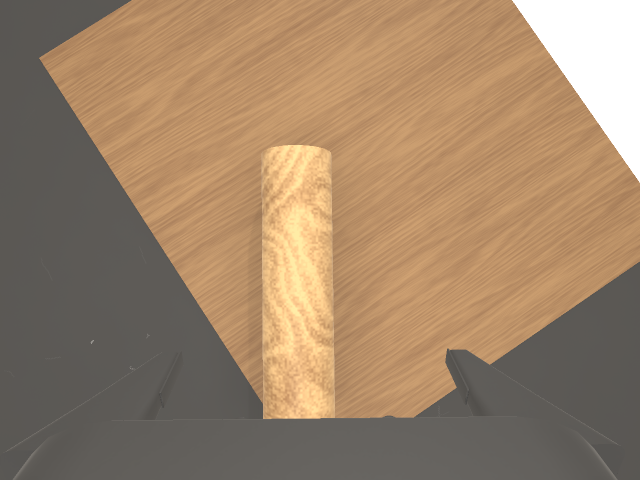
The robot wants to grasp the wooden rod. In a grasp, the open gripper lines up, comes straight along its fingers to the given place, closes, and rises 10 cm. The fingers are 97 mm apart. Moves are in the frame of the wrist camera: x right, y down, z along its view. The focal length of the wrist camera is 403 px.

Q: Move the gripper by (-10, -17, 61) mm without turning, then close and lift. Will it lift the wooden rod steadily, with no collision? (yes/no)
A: no

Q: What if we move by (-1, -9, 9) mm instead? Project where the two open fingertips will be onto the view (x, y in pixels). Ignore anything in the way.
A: (189, 328) and (436, 326)

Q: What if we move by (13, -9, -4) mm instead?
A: (214, 334) and (484, 332)

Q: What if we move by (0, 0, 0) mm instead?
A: (183, 357) and (446, 354)

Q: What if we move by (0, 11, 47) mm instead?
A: (216, 352) and (416, 350)
